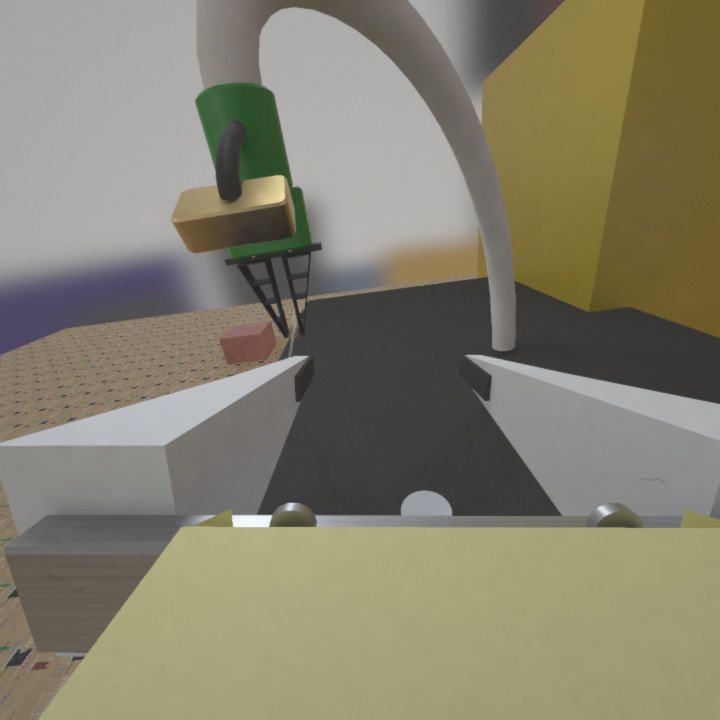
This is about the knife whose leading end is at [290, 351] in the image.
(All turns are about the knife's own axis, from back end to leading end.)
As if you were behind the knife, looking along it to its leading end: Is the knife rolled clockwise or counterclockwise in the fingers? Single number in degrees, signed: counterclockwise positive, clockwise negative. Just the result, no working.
20
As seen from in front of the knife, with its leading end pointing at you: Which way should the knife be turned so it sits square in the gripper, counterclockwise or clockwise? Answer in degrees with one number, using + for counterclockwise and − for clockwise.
20
